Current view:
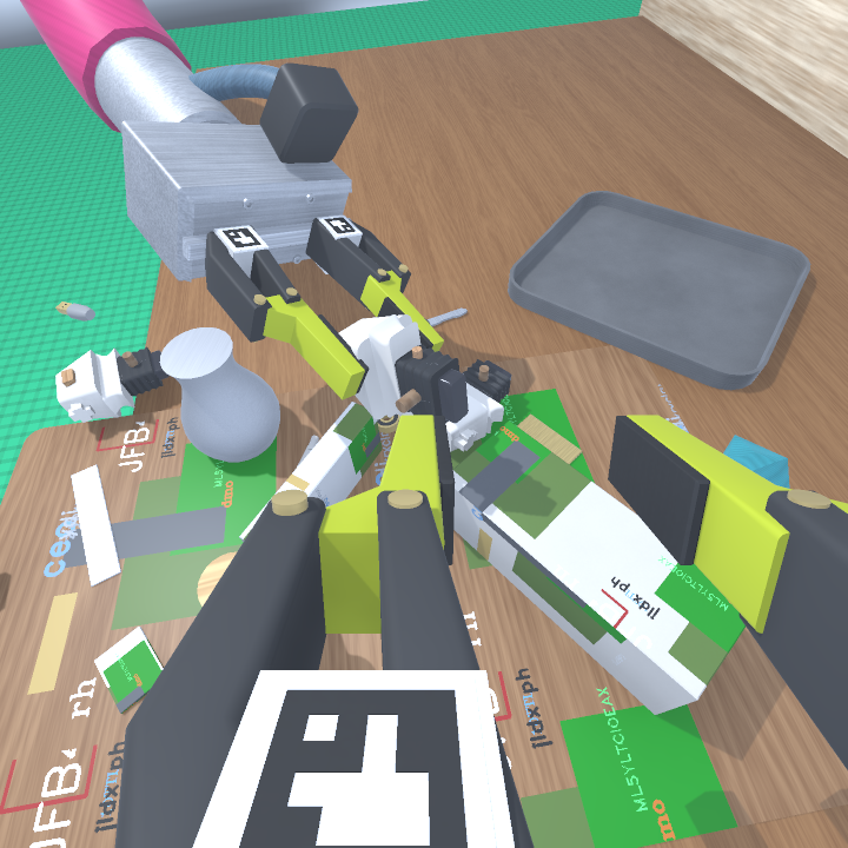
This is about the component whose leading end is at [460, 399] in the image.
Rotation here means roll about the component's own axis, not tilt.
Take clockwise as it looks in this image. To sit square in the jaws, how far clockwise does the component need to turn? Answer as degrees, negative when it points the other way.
14.3
